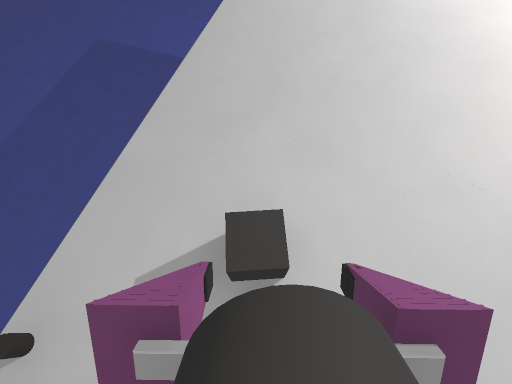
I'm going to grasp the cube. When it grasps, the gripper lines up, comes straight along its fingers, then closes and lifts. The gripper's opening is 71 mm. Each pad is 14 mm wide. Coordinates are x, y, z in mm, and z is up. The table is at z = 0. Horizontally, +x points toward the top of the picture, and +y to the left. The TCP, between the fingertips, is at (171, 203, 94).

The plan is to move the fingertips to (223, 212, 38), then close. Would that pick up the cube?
Yes

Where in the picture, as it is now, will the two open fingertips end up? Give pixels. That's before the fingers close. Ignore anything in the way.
(217, 221) and (303, 222)

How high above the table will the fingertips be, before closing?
38 mm
